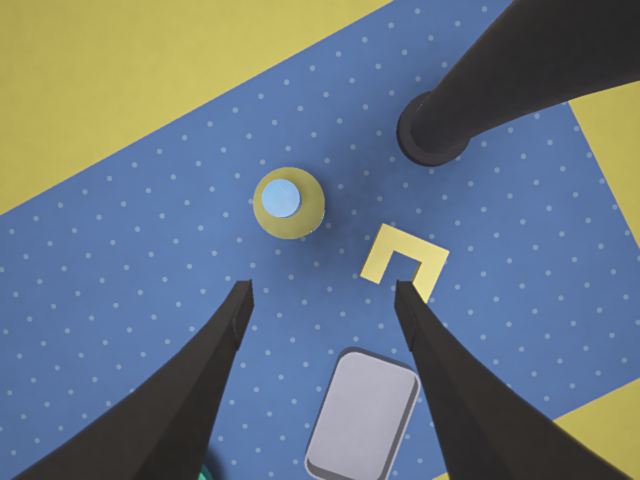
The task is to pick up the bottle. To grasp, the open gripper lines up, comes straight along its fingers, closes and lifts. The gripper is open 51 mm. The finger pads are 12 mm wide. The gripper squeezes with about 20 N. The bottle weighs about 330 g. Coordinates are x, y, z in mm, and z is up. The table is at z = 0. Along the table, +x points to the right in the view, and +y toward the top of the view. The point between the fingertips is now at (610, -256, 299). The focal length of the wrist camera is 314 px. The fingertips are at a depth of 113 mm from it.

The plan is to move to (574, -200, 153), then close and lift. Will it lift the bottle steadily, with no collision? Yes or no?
Yes
